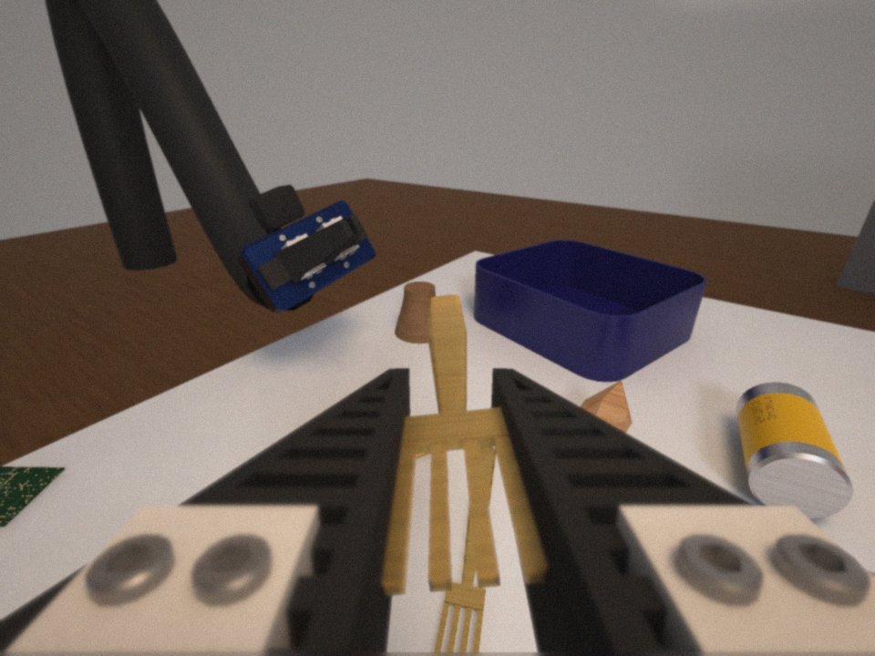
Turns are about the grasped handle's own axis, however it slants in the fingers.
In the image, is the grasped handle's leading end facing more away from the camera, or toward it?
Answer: Away
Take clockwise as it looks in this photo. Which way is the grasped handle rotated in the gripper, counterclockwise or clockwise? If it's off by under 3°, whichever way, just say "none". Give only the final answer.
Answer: Counterclockwise
